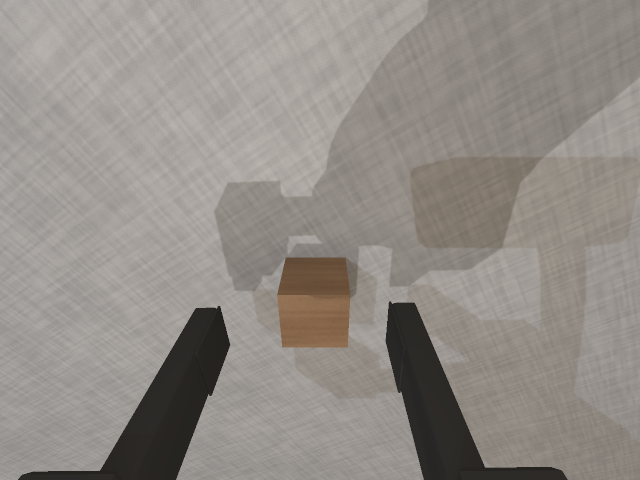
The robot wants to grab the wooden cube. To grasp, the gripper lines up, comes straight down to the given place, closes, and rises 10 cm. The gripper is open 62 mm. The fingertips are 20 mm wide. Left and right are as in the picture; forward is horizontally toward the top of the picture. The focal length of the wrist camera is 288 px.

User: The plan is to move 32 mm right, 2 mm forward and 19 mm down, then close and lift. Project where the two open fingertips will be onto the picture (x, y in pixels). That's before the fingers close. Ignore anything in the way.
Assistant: (310, 290) and (452, 286)

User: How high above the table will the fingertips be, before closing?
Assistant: 7 mm

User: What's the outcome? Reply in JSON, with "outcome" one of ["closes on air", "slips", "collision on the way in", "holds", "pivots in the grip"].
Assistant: {"outcome": "collision on the way in"}

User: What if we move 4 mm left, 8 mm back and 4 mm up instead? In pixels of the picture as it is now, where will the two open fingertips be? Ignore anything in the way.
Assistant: (214, 349) and (375, 346)

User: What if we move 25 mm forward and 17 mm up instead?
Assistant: (195, 303) and (407, 297)

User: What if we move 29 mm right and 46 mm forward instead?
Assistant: (294, 215) and (497, 207)

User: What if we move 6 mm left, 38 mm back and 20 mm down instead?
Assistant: (236, 352) and (358, 349)

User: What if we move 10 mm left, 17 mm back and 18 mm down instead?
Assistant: (220, 325) and (353, 321)

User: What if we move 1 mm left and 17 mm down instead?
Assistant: (234, 297) and (376, 293)

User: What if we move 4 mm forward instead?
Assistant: (224, 317) and (388, 313)
